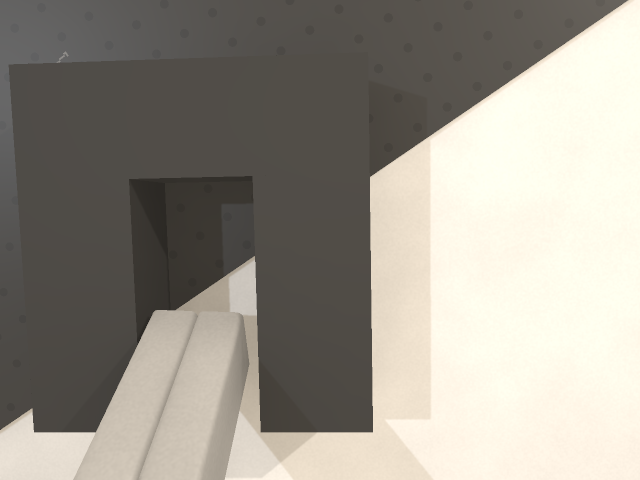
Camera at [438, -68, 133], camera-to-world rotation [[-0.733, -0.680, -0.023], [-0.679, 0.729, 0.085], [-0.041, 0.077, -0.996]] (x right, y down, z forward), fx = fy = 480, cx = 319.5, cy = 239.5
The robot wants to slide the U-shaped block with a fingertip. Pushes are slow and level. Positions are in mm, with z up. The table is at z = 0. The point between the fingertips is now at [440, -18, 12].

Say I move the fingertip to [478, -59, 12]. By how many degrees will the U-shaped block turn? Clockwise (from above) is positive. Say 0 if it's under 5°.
0

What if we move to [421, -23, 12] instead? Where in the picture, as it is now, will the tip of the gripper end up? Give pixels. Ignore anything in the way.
[271, 372]

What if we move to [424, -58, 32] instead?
[355, 278]

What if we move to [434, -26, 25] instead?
[231, 346]
